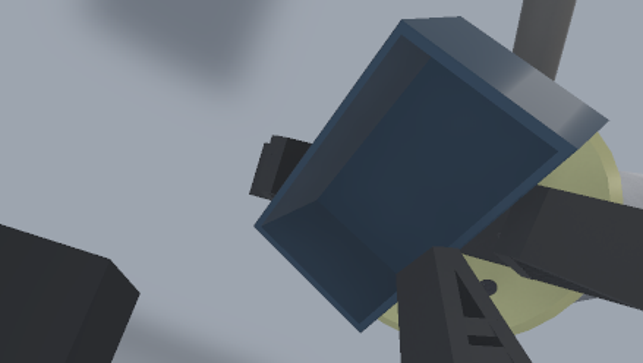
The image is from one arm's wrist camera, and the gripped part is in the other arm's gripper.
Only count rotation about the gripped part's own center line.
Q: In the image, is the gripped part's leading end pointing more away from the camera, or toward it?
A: Toward

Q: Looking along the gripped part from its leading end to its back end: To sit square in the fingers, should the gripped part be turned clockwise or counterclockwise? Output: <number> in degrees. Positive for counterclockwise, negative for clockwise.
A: 28.8
